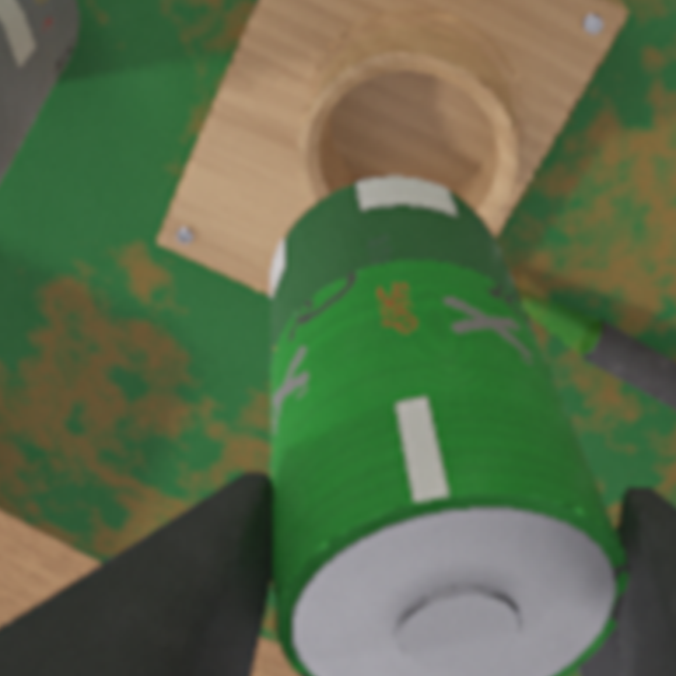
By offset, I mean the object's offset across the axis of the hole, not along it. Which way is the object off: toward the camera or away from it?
Toward the camera, 1.1 mm.
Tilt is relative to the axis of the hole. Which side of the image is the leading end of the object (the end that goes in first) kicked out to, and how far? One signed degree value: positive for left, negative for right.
11°
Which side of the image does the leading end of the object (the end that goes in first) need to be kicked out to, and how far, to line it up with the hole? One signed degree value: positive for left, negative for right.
-11°
